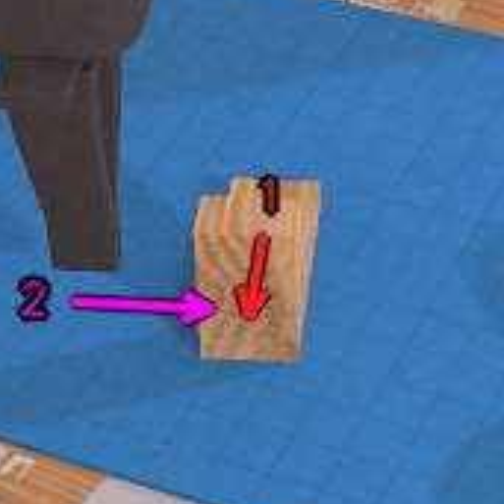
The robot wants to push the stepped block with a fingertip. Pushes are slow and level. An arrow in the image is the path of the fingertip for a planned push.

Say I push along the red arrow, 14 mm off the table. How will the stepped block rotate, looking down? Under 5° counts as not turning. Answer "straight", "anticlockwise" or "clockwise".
straight

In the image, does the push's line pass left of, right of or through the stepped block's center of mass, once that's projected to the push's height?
Through it

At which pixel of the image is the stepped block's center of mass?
(256, 267)

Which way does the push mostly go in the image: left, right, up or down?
down

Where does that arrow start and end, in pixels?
From (262, 237) to (249, 314)
